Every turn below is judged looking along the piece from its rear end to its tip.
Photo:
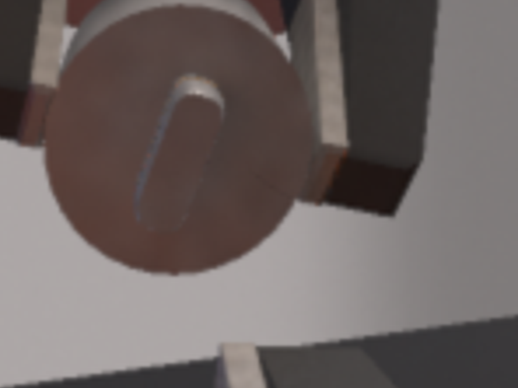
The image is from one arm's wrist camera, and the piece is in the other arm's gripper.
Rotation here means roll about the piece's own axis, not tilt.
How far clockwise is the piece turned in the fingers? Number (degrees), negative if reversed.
-7
